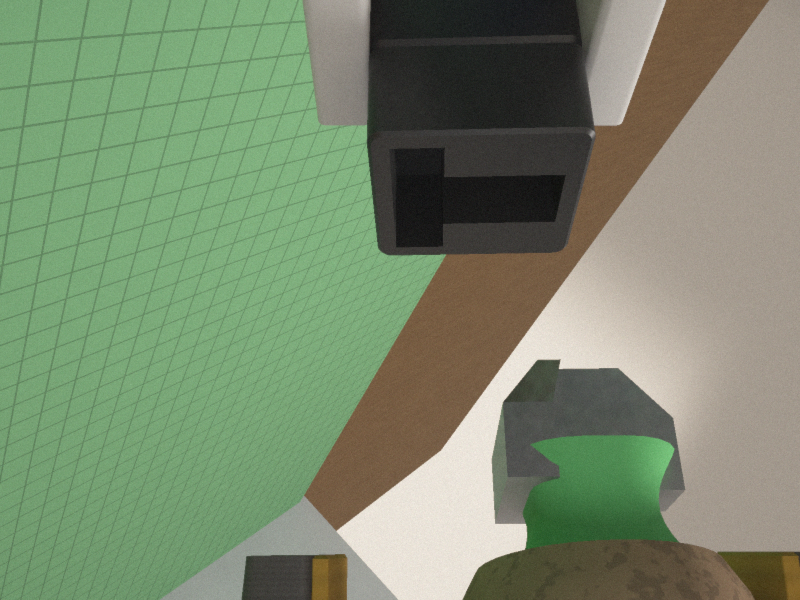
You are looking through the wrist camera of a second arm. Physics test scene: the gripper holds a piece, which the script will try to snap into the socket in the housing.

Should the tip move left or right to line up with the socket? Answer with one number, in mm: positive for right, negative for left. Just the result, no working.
-8.6
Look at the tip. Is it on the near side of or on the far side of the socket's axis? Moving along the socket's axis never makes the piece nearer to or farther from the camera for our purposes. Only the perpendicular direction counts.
Far side
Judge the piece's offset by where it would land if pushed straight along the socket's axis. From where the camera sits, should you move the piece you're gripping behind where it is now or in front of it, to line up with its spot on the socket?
In front
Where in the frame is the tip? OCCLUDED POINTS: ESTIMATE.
x=573, y=376
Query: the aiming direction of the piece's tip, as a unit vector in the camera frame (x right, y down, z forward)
[0.00, -0.87, 0.48]
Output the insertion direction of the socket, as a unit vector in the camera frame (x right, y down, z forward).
[0.00, -0.87, 0.48]
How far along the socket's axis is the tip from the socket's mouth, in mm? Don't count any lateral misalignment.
16.3 mm
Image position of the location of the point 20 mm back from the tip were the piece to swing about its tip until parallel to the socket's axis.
x=595, y=571
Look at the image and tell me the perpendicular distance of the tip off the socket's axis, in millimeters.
13.6 mm
